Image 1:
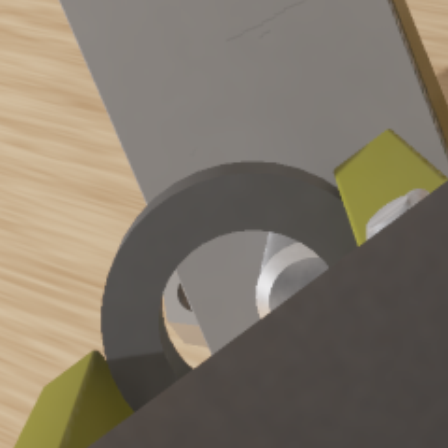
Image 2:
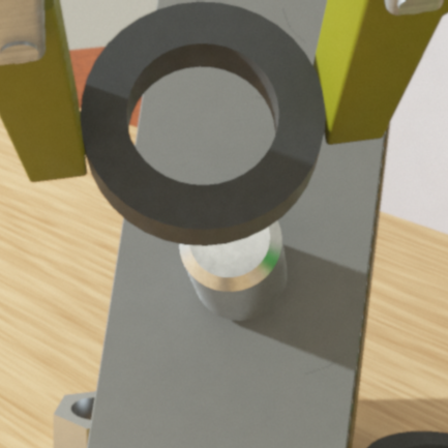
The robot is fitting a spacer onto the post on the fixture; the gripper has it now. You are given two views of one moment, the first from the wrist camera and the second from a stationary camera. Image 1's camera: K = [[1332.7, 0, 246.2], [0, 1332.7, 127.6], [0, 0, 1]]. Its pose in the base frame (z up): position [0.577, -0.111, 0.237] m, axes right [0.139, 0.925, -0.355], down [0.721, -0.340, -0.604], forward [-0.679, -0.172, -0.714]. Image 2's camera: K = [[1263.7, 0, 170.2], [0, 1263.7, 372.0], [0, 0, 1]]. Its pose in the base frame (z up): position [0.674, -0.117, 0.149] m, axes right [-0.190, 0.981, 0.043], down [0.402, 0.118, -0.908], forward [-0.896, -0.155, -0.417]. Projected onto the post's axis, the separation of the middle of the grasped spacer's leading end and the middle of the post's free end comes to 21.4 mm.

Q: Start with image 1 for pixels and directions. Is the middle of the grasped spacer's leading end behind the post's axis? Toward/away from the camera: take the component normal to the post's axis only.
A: no

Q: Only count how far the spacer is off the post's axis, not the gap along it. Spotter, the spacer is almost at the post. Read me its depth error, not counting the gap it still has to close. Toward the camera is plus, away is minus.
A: +7 mm

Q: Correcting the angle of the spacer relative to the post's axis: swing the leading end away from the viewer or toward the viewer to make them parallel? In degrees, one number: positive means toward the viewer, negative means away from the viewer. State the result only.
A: +6

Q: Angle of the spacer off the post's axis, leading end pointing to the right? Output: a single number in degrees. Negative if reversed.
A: -4

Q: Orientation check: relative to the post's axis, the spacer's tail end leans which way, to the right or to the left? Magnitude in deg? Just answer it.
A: right, 4°

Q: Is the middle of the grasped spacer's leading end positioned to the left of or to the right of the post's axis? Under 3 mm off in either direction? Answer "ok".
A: left

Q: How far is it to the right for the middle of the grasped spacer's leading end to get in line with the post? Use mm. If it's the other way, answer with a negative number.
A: +9
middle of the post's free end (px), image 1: [316, 303]
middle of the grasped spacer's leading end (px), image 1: [252, 303]
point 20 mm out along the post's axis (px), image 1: [311, 359]
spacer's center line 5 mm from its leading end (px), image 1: [252, 315]
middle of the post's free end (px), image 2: [229, 238]
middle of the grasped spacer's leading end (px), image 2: [201, 134]
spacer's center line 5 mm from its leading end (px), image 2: [202, 121]
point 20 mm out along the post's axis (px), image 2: [218, 201]
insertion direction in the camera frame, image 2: [0.13, 0.19, 0.97]
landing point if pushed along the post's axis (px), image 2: [215, 179]
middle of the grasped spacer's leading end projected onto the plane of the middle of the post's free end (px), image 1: [265, 248]

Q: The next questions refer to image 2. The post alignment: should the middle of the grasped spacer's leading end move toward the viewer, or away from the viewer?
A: toward
